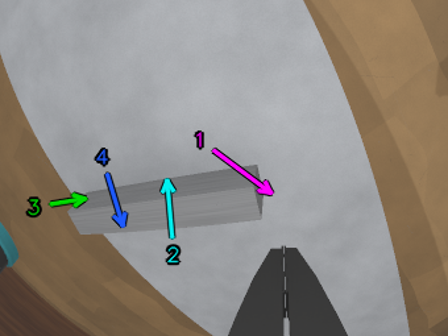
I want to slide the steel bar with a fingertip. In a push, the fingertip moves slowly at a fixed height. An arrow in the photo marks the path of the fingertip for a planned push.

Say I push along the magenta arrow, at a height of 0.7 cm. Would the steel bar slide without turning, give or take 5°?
No.
